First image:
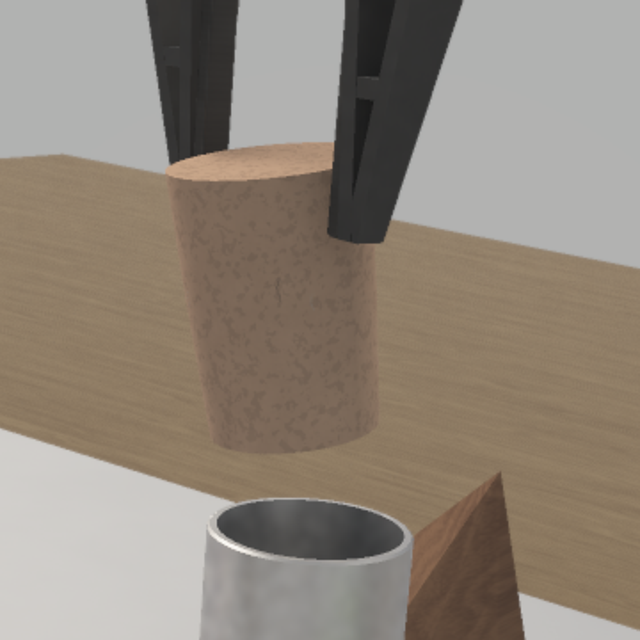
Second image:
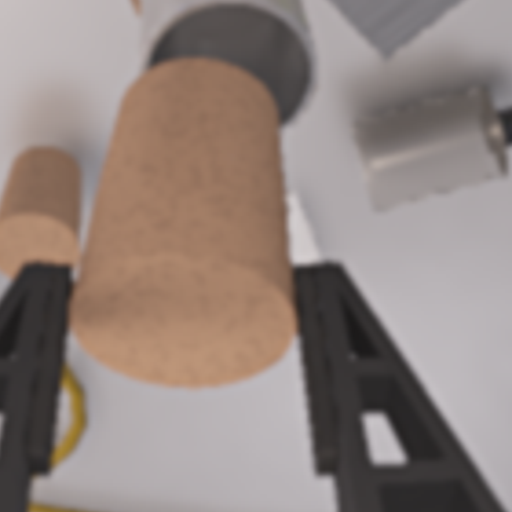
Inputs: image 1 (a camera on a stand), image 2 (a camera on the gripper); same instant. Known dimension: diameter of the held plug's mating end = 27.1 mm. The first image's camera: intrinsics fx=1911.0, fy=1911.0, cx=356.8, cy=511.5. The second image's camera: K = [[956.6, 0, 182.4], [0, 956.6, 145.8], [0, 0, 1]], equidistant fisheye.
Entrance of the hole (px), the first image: (310, 528)
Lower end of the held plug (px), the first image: (294, 426)
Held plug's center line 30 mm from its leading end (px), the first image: (274, 223)
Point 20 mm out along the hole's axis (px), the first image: (321, 395)
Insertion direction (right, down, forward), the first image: [-0.08, 0.95, 0.30]
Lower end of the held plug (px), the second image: (198, 122)
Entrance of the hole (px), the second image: (229, 77)
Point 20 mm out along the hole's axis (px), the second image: (236, 145)
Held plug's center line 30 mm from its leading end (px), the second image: (186, 273)
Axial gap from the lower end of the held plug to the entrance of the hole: 14 mm
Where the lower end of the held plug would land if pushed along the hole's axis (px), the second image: (195, 76)
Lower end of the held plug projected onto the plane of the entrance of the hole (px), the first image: (287, 517)
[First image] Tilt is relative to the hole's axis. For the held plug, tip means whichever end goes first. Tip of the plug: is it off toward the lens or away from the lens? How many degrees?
Away from the lens, 2.1°
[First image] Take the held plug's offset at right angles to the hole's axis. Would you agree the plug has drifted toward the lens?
No
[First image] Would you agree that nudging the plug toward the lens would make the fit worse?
No
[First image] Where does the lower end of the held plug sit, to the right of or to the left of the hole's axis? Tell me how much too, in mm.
Left, 3 mm
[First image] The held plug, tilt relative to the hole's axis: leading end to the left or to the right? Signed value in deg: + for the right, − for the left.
9.7
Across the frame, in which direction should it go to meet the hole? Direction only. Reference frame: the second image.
right
